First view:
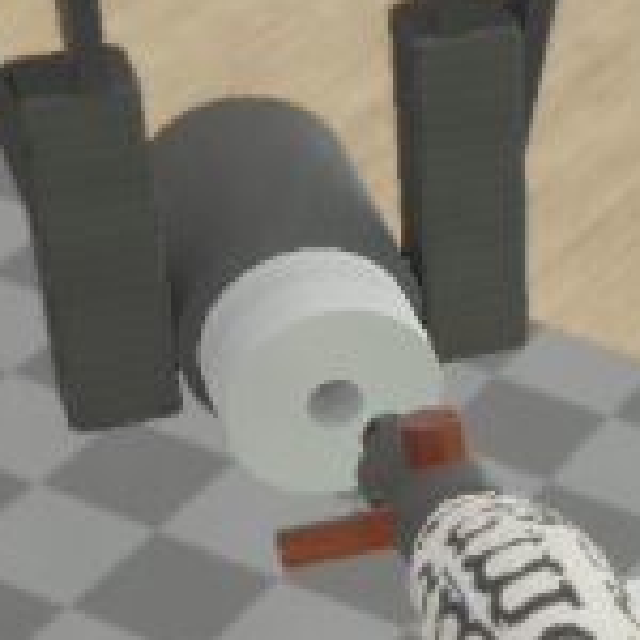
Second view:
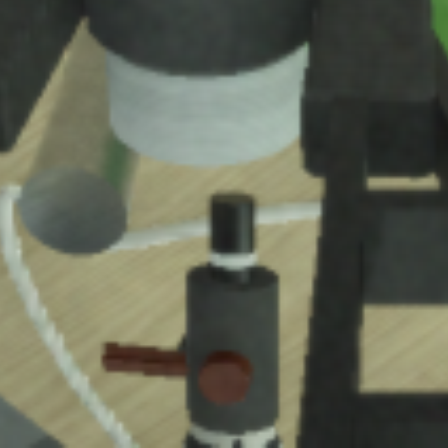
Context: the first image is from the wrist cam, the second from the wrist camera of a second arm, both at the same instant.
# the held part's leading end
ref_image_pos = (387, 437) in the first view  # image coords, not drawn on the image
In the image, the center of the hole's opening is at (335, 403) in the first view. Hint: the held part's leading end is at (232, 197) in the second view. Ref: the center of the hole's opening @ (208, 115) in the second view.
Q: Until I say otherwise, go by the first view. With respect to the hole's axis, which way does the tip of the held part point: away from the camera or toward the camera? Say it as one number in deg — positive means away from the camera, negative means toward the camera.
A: +17.3
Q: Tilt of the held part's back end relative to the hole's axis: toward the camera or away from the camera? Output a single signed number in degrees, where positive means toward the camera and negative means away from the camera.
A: +17.3
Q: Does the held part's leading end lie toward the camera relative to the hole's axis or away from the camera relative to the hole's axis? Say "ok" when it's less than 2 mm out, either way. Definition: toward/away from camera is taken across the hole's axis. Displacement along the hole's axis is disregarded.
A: ok
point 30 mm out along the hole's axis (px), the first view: (444, 636)
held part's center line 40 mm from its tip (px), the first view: (532, 627)
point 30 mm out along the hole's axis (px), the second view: (224, 353)
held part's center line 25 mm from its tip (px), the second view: (232, 426)
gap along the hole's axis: 8 mm
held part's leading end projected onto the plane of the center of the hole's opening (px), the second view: (229, 126)
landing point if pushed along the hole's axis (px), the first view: (359, 379)
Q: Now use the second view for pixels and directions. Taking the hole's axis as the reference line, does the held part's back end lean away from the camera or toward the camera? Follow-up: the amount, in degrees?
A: toward, 17.4°
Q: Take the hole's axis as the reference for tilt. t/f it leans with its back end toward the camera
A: true
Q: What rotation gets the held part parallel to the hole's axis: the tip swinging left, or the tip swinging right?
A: left
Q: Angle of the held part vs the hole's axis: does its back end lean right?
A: no
